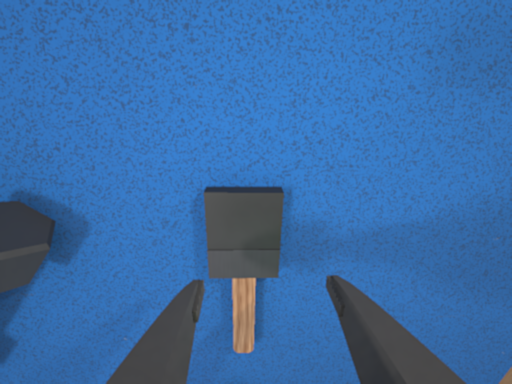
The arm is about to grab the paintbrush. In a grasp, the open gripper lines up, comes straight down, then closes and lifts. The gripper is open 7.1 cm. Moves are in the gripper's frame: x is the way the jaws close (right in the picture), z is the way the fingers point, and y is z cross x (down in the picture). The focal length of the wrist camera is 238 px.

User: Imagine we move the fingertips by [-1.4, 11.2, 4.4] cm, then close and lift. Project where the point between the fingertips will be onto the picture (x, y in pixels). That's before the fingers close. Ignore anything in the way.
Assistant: [245, 343]

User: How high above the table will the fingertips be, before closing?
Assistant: 0.7 cm

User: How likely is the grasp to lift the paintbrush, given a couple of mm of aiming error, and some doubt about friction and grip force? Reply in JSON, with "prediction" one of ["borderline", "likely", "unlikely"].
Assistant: {"prediction": "likely"}
